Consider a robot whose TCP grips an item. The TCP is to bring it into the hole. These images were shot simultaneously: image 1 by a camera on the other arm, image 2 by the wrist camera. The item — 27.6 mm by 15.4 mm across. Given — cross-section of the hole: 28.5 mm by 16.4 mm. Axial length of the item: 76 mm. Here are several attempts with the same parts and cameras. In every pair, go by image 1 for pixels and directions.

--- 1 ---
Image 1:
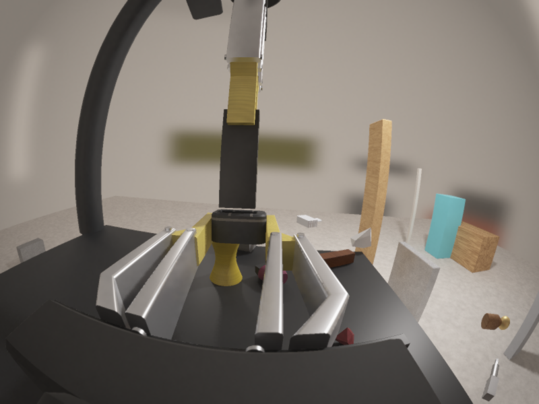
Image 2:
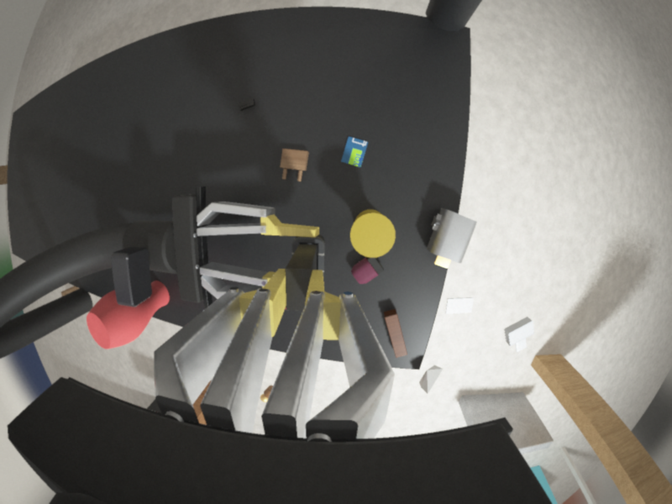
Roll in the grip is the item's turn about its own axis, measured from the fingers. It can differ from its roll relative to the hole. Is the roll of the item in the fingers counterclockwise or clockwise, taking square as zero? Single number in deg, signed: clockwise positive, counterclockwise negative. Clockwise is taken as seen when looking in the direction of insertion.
0
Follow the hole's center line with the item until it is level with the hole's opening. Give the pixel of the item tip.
[237, 211]

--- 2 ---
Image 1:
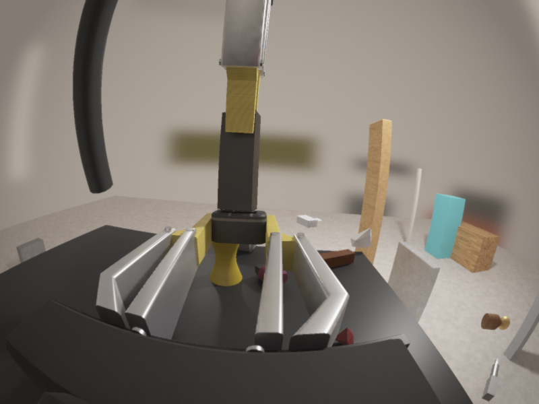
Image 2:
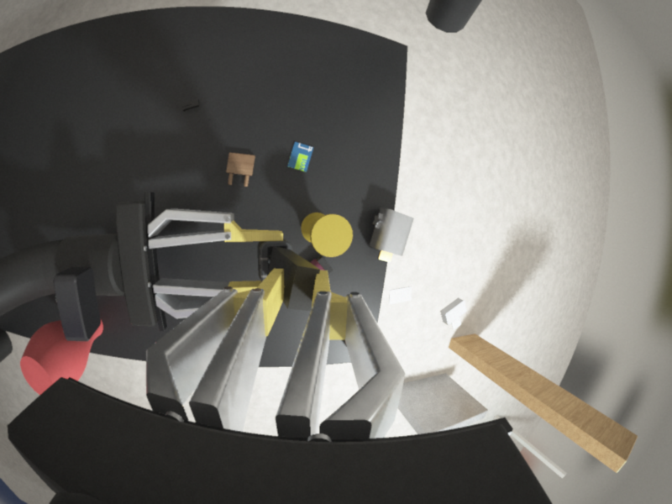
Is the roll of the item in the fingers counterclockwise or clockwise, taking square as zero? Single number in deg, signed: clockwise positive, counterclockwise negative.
13
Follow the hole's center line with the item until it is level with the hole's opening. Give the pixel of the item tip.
[237, 211]
